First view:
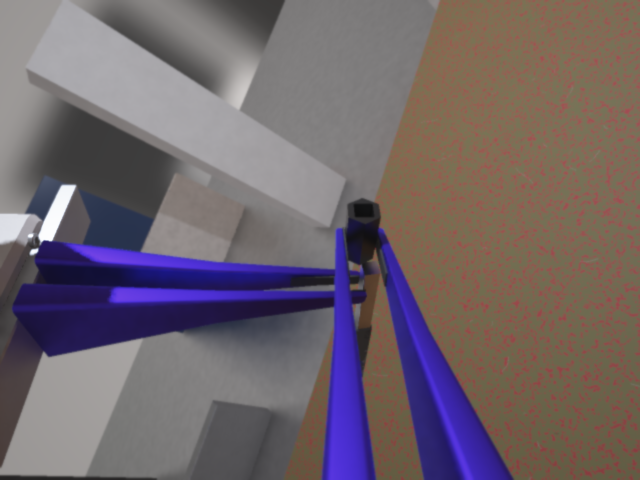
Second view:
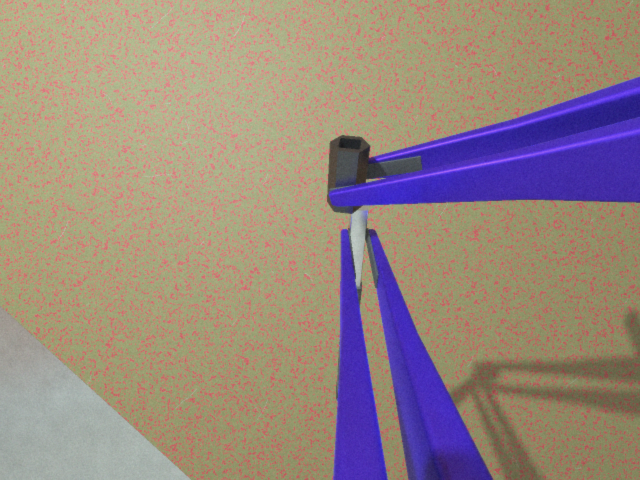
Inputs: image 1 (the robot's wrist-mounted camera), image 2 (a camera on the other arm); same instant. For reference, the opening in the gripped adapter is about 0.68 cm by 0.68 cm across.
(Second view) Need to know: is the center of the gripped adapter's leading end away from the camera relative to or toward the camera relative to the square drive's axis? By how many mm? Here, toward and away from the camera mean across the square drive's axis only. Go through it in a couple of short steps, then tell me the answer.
The second view: leading end at (344, 204), square drive at (359, 205)
The first view: leading end at (357, 252), square drive at (370, 268)
Let g be the gap along the axis, d the offset away from the second view's camera, and s the offset to the right in the second view
s ≈ -5.2 mm
In the second view it looks -0.1 mm out along the axis: 0.81 g + 0.59 d + 0.01 s = -0.1
In the first view it looks -5.7 mm across the axis (right is positive): 0.97 d + 0.26 s = -5.7
Solving: g = 3.2 mm, d = -4.5 mm
Final answer: toward, 4.5 mm
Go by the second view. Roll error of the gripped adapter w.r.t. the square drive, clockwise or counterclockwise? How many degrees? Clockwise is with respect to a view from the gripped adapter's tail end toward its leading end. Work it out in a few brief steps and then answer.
Across its leading end, its midline runs from (327, 202) to (361, 206)
Matched to the square drive, that would run from (327, 204) to (361, 204)
So it's rolled about 9° clockwise
Final answer: clockwise, 9°
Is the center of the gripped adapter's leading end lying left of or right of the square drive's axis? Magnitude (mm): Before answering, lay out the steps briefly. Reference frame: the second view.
Leading end at (344, 204), square drive at (359, 205)
Gap along the axis ≈ 3.2 mm
Pushed straight on, it lands at (344, 211)
Its miss has a component of 14.5 px left
Scale that way ≈ 2.77 px/mm
Offset = 14.5 / 2.77 = 5.2 mm
Final answer: left, 5.2 mm
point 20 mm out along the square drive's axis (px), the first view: (375, 232)
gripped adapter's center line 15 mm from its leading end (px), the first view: (361, 226)
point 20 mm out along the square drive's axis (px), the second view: (363, 156)
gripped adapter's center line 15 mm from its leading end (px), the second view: (348, 166)
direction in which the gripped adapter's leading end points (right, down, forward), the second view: [-0.03, 0.76, 0.65]
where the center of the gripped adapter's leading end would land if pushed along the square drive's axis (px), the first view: (357, 258)
